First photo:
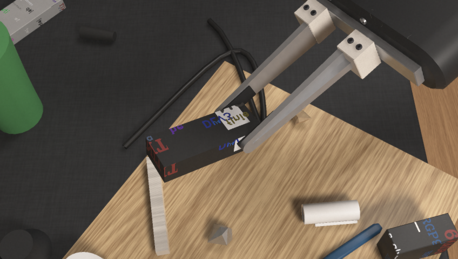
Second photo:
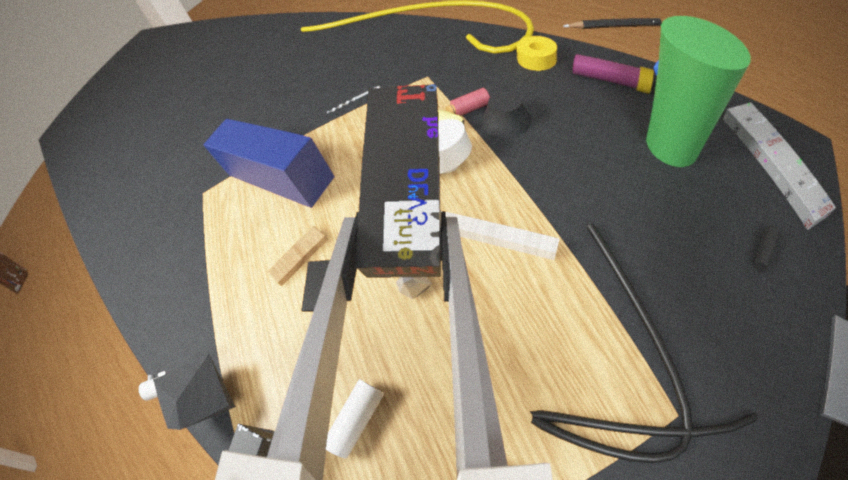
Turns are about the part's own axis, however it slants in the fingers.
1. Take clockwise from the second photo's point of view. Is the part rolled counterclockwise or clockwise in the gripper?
counterclockwise

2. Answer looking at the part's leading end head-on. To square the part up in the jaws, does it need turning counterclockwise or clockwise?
counterclockwise

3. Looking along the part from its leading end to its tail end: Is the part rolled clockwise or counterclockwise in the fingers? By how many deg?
clockwise, 5°
